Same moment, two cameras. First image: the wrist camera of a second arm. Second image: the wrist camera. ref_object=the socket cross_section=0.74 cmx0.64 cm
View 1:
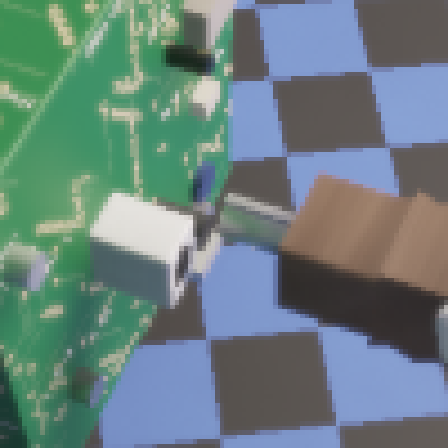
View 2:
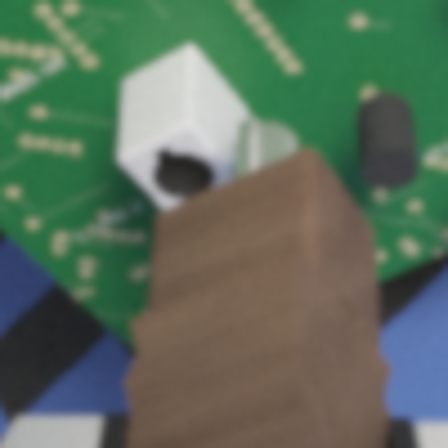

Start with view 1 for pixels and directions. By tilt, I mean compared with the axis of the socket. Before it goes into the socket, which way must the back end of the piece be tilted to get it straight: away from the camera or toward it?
The back end must be tilted 2.2° away from the camera.

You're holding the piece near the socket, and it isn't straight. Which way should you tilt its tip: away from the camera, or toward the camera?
toward

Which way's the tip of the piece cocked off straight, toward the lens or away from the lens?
Away

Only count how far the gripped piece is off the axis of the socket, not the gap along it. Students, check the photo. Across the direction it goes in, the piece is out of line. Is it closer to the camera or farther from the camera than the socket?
Farther

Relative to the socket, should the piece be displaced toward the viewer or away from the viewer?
Toward the viewer

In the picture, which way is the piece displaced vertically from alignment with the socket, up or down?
Up
